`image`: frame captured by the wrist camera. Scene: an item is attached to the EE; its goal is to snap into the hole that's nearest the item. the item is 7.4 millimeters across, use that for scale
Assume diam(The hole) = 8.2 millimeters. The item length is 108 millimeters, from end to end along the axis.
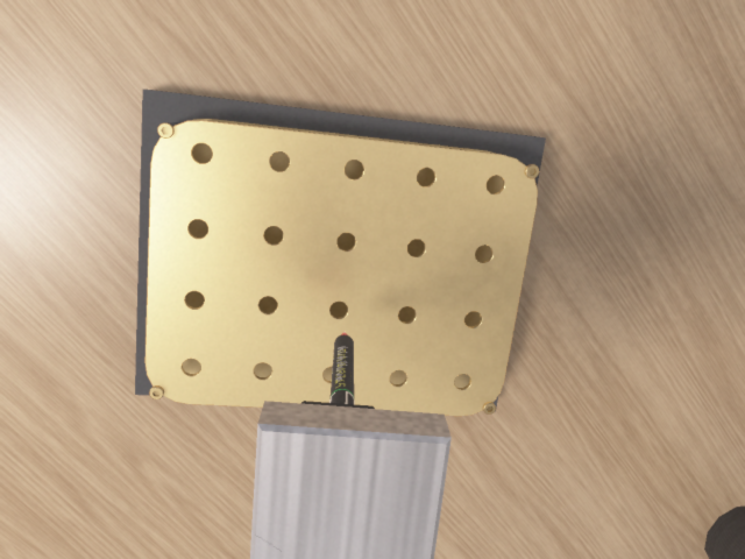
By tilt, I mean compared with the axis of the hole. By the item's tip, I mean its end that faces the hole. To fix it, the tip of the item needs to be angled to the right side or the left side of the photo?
It needs to be angled to the left side.
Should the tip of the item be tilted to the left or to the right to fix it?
The tip should be tilted to the left.
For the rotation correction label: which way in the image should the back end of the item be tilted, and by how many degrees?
Right, 6°
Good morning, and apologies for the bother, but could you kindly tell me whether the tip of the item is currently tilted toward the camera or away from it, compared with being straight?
Away
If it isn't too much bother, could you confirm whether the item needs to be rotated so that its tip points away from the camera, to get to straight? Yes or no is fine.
No
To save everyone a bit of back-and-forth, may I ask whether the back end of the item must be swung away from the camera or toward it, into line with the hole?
Away
